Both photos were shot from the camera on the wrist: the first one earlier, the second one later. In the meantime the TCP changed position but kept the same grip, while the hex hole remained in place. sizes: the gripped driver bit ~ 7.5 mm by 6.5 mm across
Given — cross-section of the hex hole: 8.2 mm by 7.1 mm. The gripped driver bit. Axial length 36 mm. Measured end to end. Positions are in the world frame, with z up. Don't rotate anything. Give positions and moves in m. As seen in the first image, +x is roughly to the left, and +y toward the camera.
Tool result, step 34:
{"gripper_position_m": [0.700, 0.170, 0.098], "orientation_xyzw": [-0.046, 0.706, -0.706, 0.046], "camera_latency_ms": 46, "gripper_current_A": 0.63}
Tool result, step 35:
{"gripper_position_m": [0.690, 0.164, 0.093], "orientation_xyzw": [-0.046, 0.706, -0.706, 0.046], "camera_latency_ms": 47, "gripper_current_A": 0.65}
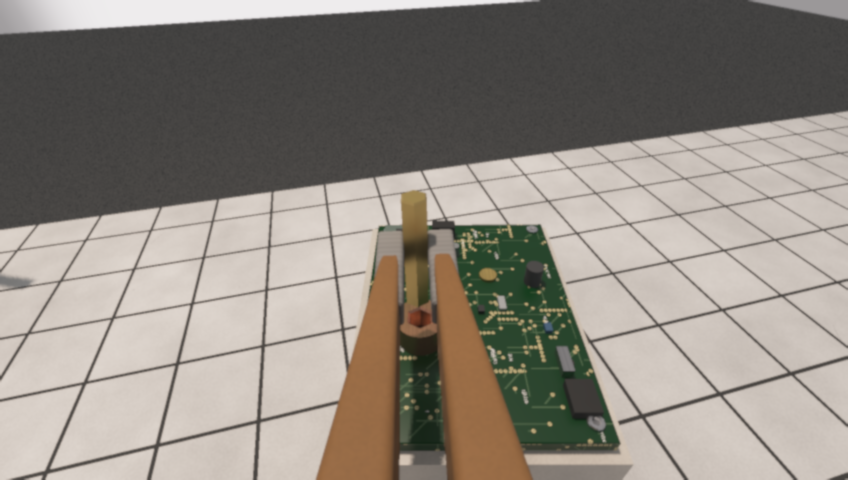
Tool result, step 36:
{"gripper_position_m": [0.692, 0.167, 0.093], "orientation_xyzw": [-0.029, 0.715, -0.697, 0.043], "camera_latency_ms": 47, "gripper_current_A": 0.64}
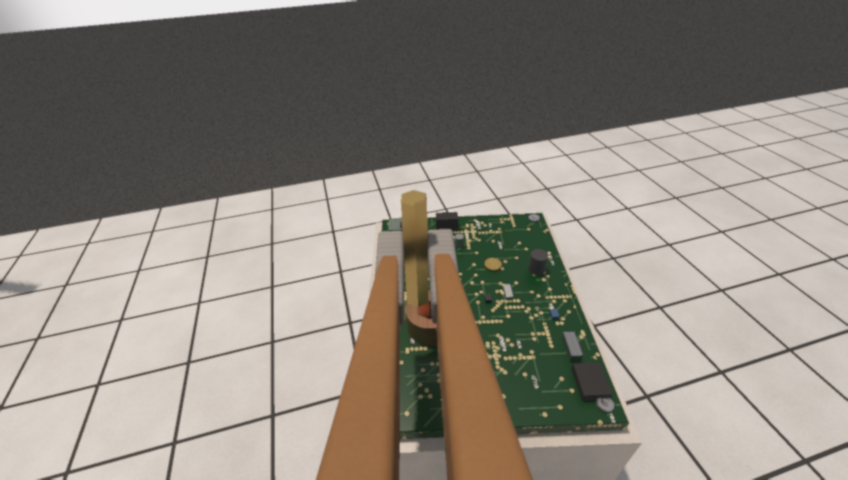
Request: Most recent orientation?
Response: [-0.029, 0.715, -0.697, 0.043]
